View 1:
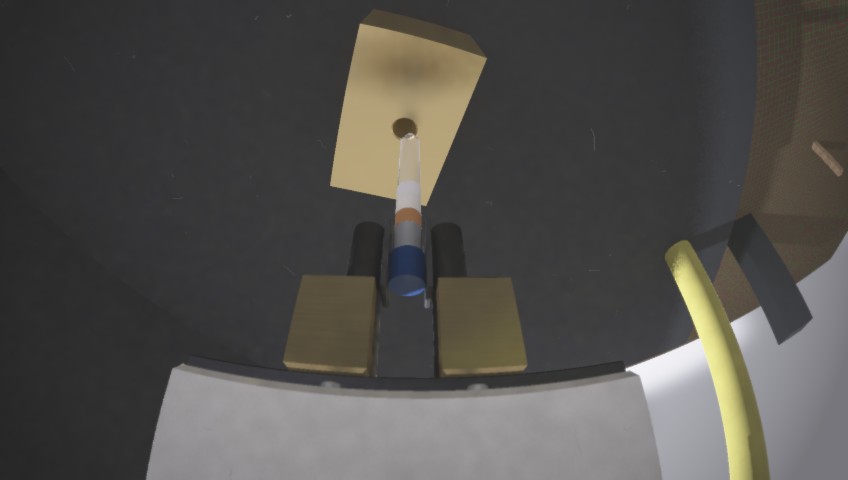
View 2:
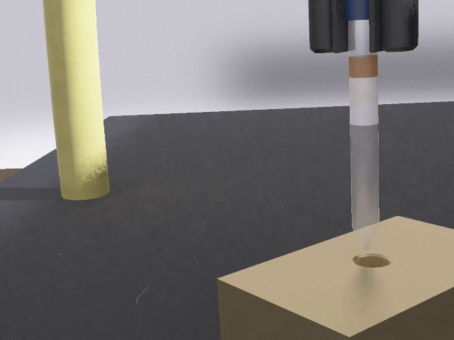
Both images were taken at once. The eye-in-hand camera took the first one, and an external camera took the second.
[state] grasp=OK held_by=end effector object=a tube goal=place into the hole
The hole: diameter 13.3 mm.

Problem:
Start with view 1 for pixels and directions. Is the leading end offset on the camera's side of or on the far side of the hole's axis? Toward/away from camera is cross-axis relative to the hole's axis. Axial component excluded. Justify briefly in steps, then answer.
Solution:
View 1: leading end at (410, 134), hole at (404, 129)
View 2: leading end at (365, 249), hole at (372, 260)
Let g be the gap along the axis, d the offset away from view 1's camera, and s the offset to the right in view 1
s ≈ 3.4 mm
In view 1 it looks 2.8 mm out along the axis: 0.47 g + 0.88 d - 0.02 s = 2.8
In view 2 it looks 4.3 mm out along the axis: 0.93 g + 0.32 d + 0.16 s = 4.3
Solving: g = 3.6 mm, d = 1.4 mm
Answer: Far side
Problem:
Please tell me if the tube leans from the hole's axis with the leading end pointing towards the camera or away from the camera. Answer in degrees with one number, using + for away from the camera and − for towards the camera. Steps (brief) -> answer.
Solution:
If it were straight, the tube would be seen about 29° from end-on
It's seen about 29° from end-on
Its tail end leans 29 - 29 = 0°
Answer: 0
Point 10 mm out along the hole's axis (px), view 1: (403, 138)
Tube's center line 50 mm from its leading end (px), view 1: (408, 190)
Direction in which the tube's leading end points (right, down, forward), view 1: [0.01, -0.73, 0.68]
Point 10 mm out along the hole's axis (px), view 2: (371, 235)
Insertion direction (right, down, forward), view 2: [0.06, 0.97, 0.23]
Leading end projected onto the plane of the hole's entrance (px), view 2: (365, 257)
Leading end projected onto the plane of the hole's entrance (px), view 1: (410, 131)
